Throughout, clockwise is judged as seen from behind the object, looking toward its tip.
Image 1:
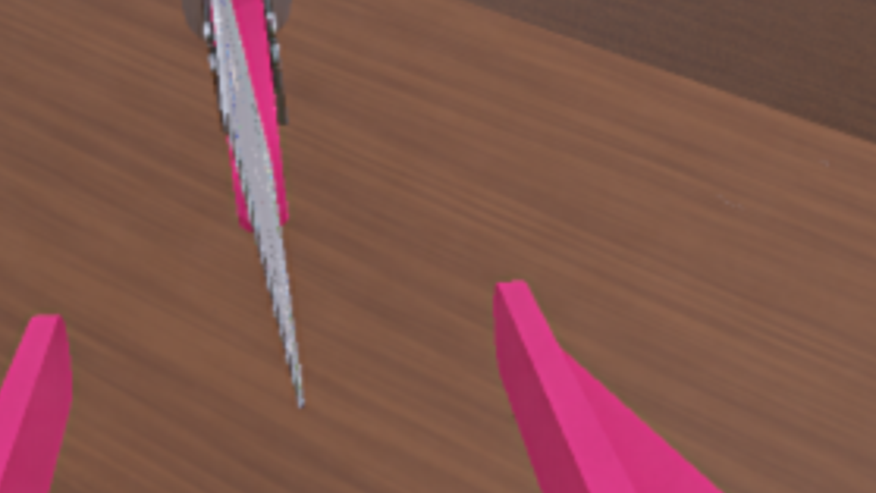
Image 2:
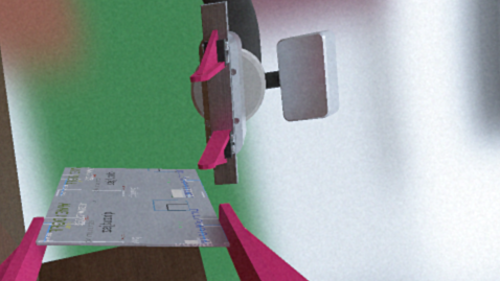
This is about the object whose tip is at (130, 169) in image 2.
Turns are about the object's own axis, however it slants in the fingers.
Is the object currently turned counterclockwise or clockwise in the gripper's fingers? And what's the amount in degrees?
clockwise, 5 deg
